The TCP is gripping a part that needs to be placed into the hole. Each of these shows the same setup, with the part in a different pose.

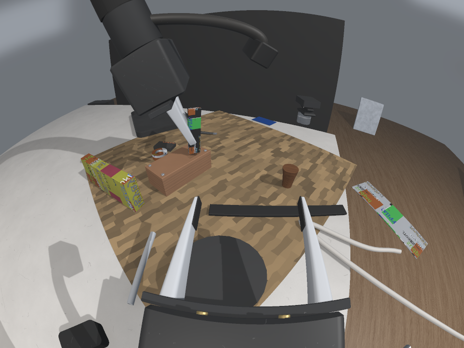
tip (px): (194, 152)

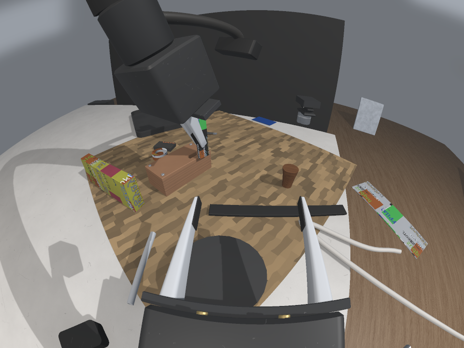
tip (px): (203, 156)

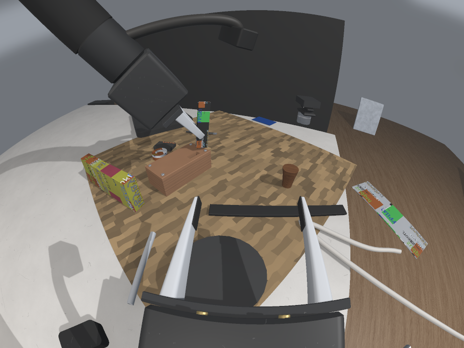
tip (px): (201, 147)

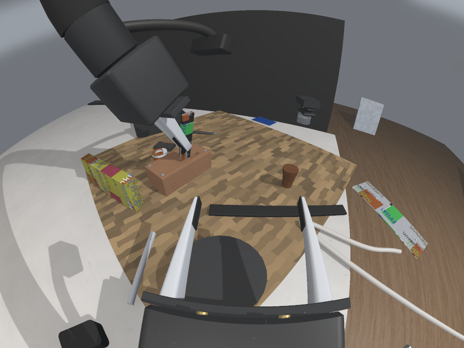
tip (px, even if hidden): (184, 158)

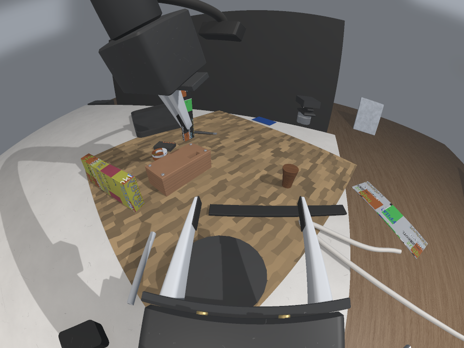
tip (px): (189, 139)

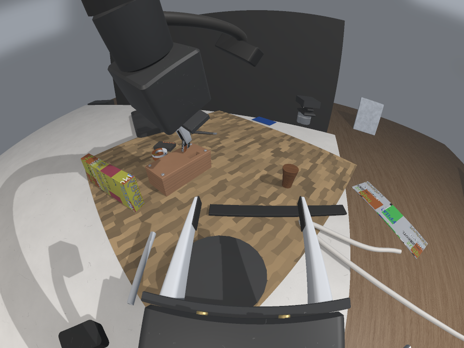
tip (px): (185, 149)

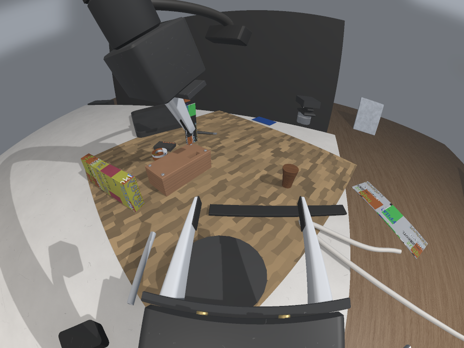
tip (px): (192, 142)

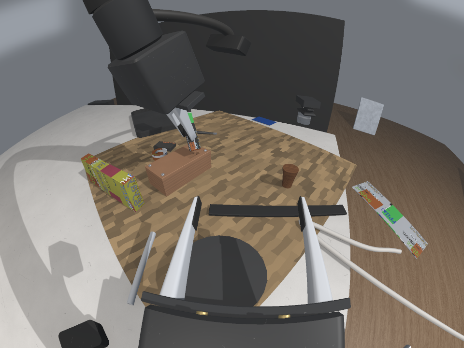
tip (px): (195, 150)
